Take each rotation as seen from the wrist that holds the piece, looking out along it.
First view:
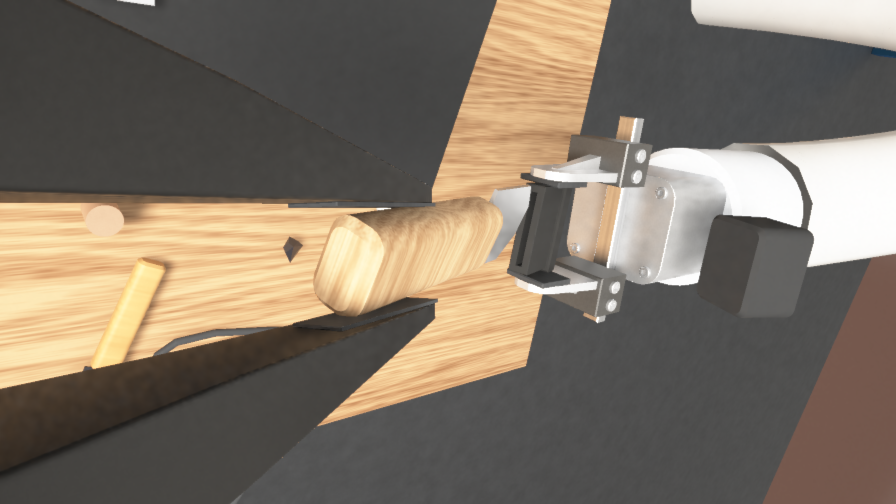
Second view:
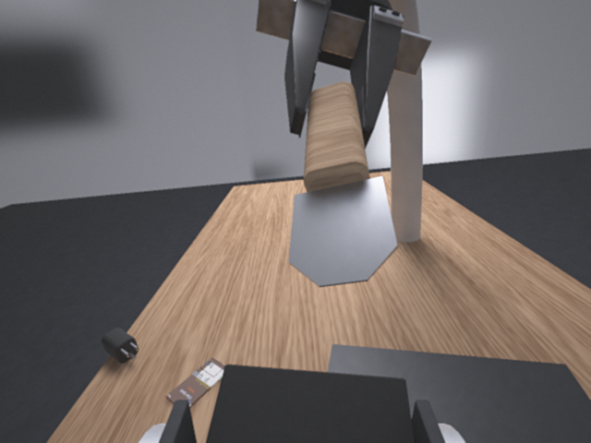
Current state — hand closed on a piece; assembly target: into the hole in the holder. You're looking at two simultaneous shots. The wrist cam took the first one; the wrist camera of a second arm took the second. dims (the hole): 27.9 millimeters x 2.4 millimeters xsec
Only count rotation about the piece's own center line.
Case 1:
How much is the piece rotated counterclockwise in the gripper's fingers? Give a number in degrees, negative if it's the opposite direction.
-30
